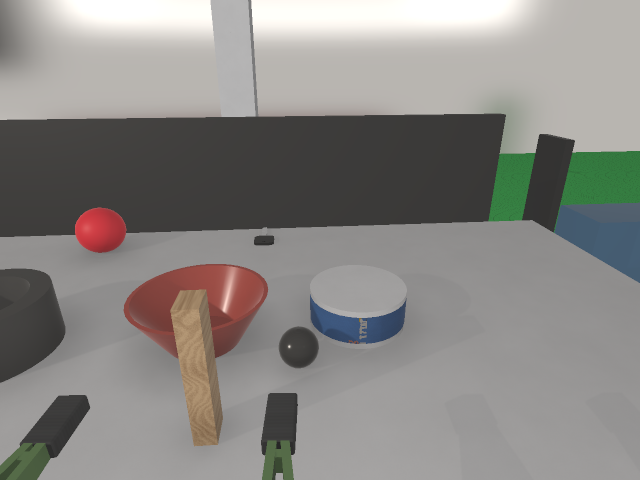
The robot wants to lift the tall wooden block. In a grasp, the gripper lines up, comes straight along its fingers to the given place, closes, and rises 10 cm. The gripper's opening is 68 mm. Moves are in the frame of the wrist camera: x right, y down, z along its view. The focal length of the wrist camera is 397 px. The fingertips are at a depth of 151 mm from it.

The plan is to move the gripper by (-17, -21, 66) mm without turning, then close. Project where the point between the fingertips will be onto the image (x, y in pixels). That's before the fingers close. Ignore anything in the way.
(191, 312)

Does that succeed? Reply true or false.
true

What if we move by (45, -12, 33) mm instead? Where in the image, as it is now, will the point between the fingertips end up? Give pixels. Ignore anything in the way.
(301, 345)

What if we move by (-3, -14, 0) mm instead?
(170, 364)

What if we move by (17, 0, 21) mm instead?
(235, 381)

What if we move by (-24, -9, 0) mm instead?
(116, 377)
